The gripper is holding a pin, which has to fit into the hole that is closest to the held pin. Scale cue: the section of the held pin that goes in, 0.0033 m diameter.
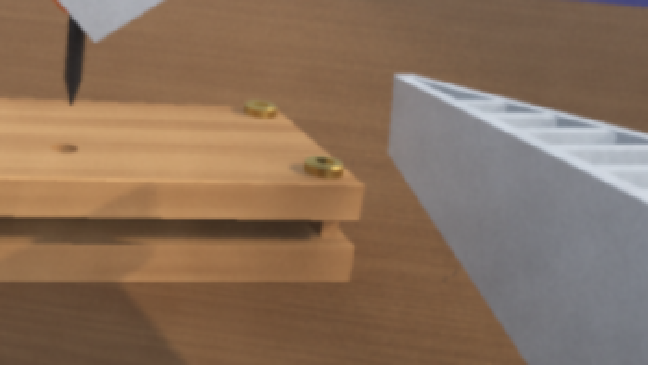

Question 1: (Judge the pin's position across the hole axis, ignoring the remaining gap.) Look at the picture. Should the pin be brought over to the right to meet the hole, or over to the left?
left

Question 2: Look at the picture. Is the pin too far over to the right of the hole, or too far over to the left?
right
